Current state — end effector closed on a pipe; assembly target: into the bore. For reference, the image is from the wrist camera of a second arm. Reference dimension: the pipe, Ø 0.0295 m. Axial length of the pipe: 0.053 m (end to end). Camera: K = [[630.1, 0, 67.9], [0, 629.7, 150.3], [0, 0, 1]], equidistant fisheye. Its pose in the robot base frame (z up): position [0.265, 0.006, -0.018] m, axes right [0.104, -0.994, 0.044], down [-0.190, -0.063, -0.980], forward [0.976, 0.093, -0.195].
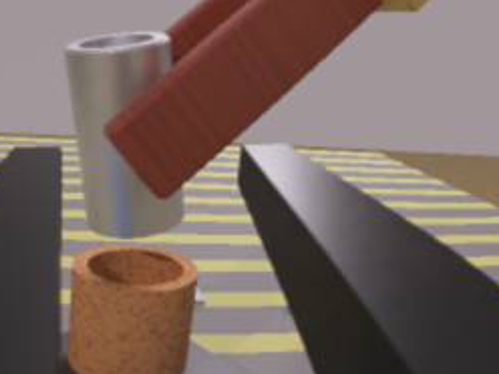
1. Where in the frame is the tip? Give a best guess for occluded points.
(135, 216)
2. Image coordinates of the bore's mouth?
(135, 266)
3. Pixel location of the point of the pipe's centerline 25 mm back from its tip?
(127, 137)
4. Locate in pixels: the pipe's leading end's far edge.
(136, 197)
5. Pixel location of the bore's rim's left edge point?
(87, 262)
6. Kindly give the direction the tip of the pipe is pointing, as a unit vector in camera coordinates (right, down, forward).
[0.13, 0.94, 0.30]
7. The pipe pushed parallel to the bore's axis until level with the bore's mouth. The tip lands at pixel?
(131, 267)
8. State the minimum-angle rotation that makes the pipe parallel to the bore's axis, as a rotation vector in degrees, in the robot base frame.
[9, 7, 0]
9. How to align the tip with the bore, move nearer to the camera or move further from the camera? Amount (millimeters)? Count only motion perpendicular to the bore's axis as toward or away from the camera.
further, 0.8 mm
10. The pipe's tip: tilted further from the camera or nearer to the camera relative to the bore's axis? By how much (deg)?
further, 8°
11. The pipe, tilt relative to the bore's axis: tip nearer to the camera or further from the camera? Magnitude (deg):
further, 8°
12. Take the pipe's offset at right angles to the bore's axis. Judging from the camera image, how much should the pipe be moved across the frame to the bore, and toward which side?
1.1 mm toward the right
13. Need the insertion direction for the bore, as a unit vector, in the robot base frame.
[0.00, 0.00, -1.00]
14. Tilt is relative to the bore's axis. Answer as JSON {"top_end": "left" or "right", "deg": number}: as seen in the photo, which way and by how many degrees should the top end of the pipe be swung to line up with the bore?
{"top_end": "right", "deg": 9}
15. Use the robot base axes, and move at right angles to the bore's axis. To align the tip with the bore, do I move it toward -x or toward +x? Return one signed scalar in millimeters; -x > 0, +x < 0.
-0.8
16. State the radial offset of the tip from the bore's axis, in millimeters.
1.4 mm
